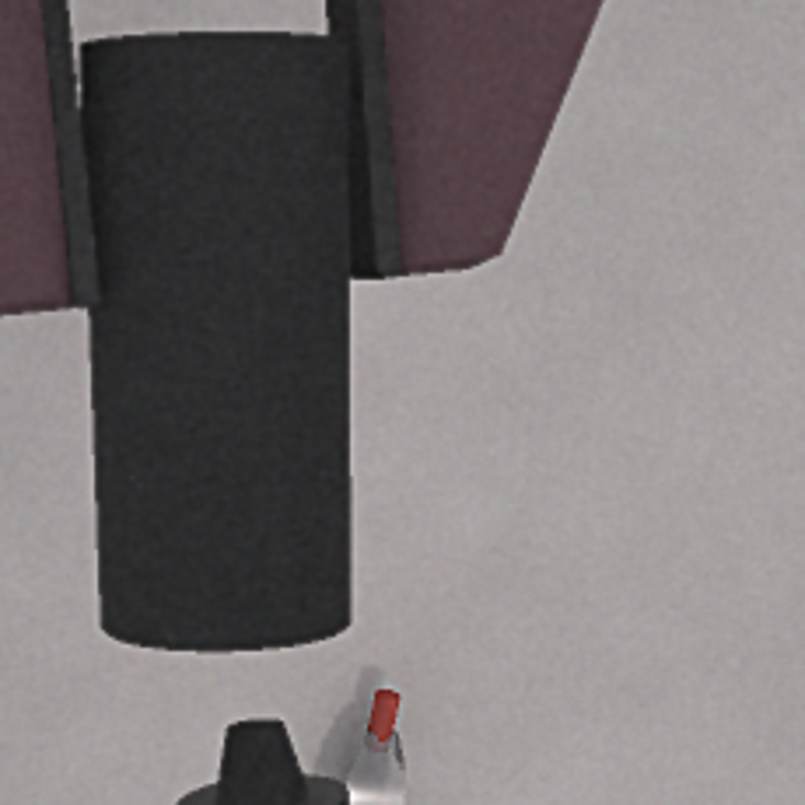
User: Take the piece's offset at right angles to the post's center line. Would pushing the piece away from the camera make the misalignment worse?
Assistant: No

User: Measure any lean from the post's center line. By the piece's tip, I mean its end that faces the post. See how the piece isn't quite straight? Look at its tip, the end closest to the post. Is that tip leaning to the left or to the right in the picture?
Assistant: Left

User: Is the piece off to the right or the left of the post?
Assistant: It's off to the left.
